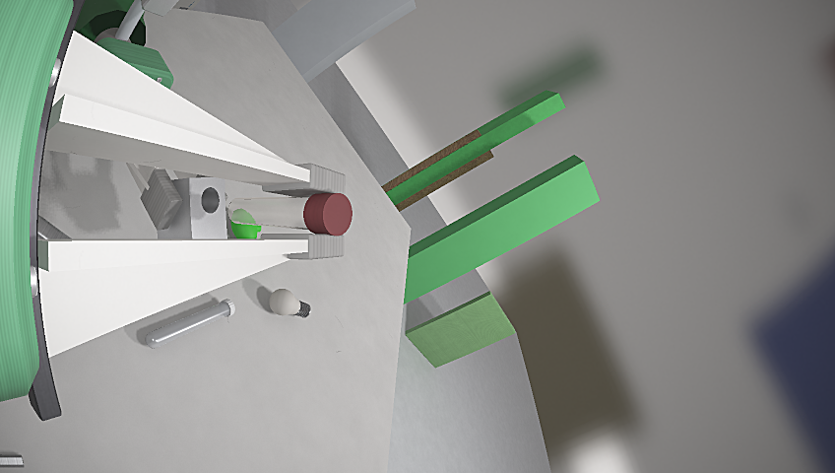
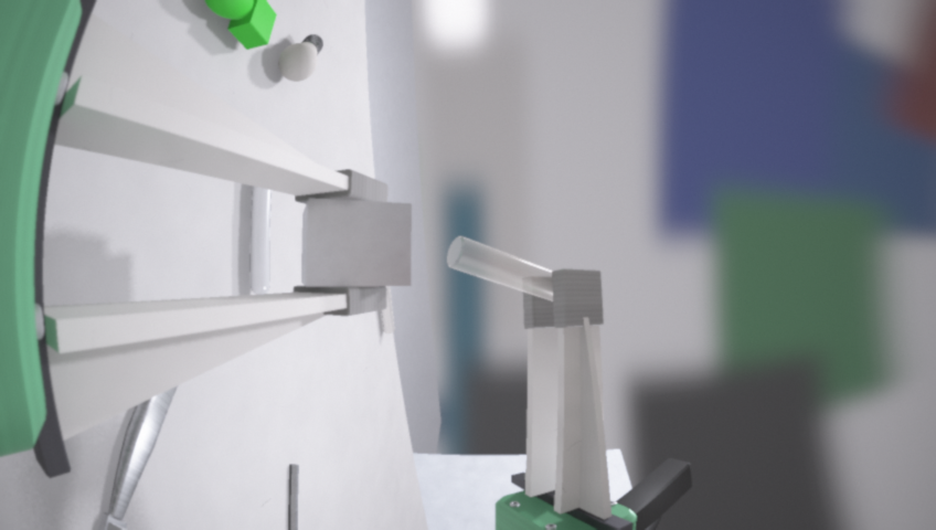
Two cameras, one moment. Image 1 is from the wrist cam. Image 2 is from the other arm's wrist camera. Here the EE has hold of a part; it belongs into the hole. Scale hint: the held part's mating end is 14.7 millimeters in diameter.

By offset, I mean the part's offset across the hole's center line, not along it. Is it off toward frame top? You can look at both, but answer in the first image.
No
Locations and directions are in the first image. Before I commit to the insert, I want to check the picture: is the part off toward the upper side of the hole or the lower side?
It's off toward the lower side in the picture.
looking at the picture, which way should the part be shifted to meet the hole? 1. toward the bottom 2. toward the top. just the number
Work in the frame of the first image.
2
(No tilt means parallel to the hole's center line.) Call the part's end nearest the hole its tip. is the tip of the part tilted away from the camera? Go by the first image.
yes
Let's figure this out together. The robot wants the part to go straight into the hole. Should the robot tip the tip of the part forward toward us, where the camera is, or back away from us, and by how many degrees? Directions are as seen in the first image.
Forward toward us, 17 degrees.
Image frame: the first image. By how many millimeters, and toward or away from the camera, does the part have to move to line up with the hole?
2.6 mm away from the camera.
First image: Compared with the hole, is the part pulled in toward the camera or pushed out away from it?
Pulled in
